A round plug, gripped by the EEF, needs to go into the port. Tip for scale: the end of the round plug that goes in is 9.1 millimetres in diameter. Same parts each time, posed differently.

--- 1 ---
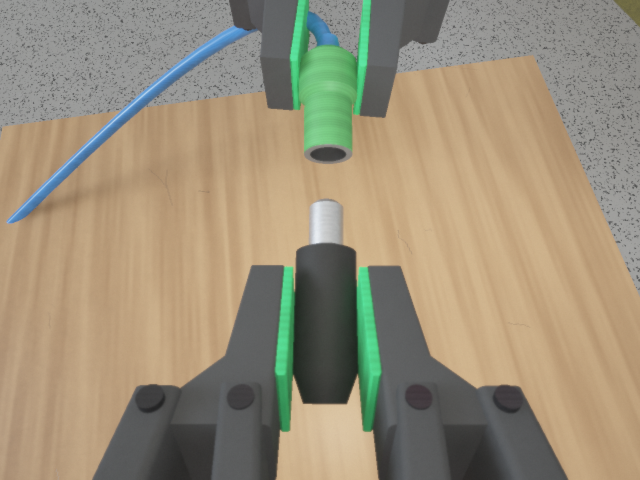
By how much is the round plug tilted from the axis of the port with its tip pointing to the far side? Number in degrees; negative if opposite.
+7
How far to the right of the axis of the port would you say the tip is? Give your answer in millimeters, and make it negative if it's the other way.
-0.5
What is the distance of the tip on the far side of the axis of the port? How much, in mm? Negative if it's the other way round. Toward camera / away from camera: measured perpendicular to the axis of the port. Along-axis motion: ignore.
+2.0
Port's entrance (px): (328, 154)
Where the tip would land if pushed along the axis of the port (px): (326, 157)
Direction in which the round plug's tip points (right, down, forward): [0.01, -0.94, 0.34]

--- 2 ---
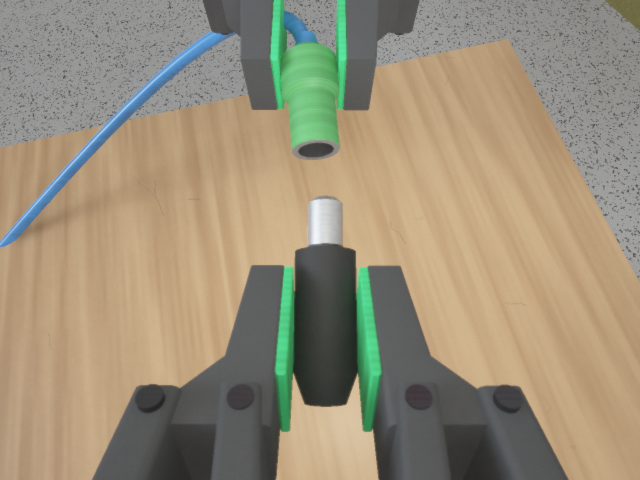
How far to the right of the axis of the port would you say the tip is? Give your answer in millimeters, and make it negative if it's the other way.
+1.3
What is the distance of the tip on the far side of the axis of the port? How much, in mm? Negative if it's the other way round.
-2.2
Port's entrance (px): (315, 150)
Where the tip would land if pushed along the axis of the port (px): (320, 146)
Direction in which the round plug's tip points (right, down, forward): [0.00, -0.98, 0.22]

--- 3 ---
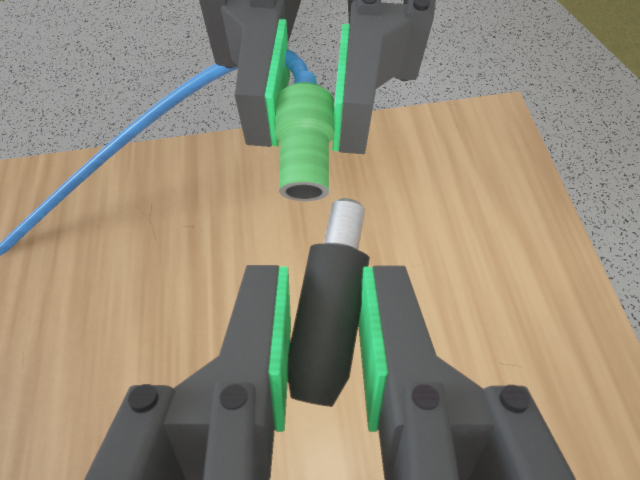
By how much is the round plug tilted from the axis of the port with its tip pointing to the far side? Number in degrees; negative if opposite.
0
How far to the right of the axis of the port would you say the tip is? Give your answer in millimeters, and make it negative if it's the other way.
+11.9
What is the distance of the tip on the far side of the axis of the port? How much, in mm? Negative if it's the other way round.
+1.5
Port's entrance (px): (304, 191)
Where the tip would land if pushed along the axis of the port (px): (349, 193)
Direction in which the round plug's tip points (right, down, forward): [0.19, -0.94, 0.27]

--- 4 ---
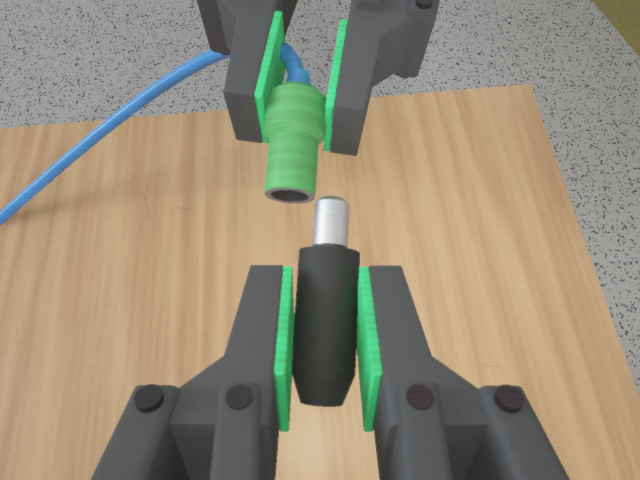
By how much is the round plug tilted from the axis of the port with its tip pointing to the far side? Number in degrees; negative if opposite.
0
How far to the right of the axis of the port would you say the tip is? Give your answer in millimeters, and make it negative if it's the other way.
+11.1
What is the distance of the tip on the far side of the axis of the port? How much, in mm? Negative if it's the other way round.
+0.2
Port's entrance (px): (289, 195)
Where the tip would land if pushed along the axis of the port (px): (332, 199)
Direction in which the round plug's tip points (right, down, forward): [0.06, -0.98, 0.21]
